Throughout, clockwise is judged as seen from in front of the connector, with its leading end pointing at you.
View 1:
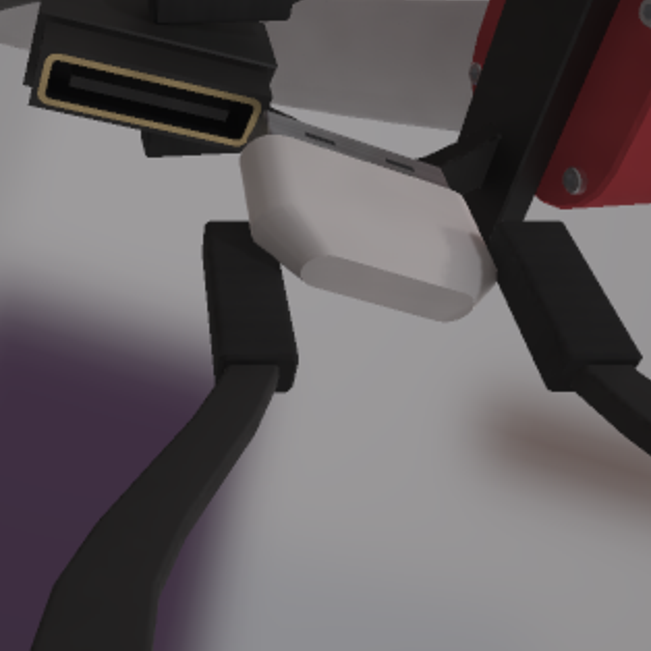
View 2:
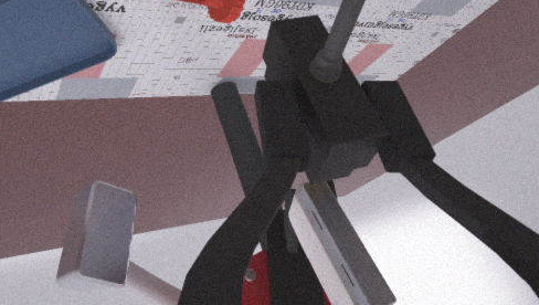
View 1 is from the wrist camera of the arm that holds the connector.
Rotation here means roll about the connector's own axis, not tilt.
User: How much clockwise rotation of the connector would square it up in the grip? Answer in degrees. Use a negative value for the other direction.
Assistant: 21
